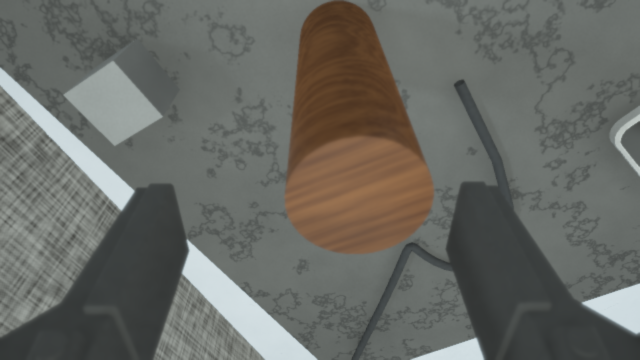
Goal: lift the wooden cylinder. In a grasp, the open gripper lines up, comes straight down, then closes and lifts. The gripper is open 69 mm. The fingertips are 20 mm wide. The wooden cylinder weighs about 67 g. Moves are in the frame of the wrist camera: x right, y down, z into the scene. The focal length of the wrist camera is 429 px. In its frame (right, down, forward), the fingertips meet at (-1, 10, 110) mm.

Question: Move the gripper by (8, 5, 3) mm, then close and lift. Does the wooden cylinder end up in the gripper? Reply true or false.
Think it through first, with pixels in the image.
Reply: Open fingertips: (218, 235) and (480, 233)
Their height above the table: 114 mm
Way in: clear.
The fingers overlap it by 5 mm from their tips.
Width at the pads: 33 mm
Once gripped, the pads press on it about 15° from head-on.
Weight: about 67 g
Center of mass: (344, 94), 11 mm horizontally from the middle of where it's gripped
The pads can hold that.
Answer: true

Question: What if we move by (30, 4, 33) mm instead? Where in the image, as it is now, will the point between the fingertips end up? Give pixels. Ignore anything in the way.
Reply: (409, 221)

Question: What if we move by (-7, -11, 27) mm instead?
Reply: (296, 176)
